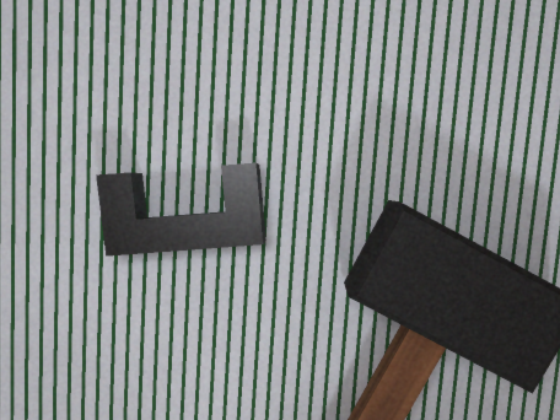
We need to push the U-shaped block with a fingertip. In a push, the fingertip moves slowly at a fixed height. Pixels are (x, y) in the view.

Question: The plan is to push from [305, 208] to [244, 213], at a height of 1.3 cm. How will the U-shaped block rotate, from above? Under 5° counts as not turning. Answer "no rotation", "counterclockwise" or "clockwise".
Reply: no rotation
